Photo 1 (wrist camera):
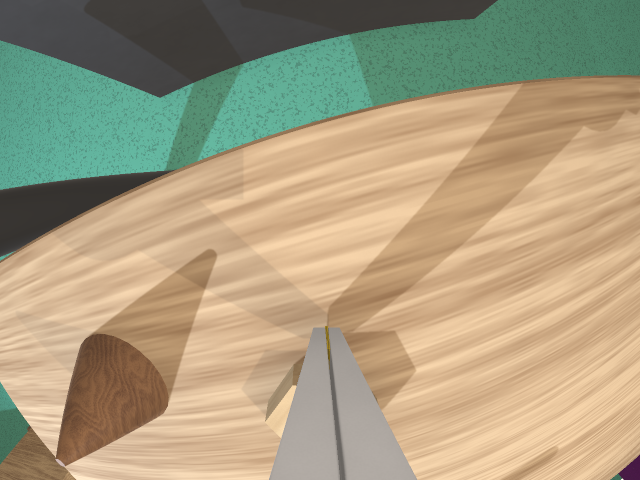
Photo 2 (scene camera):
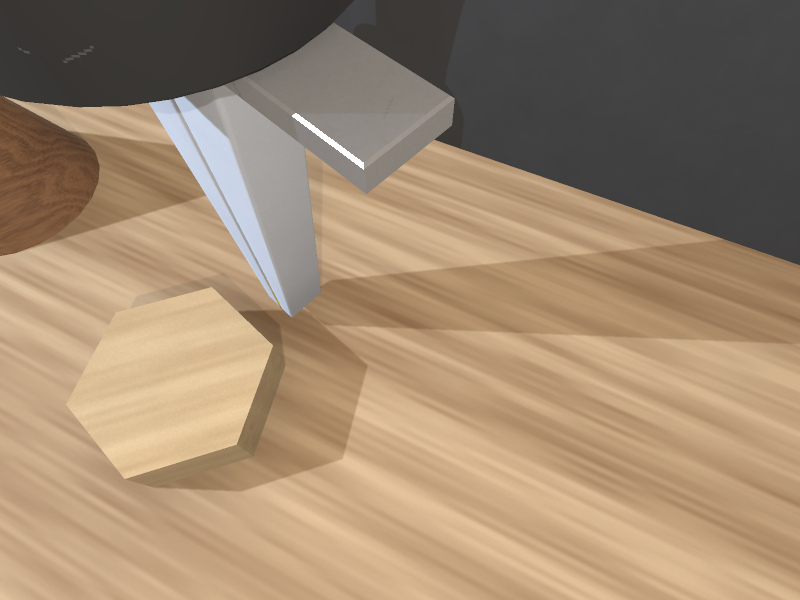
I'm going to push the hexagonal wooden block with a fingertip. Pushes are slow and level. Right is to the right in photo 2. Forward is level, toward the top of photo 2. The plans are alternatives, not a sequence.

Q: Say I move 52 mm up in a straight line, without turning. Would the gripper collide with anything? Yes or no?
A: No

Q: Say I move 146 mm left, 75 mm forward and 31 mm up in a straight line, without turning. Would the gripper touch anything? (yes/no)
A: yes

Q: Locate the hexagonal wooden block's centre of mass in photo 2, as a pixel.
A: (183, 383)
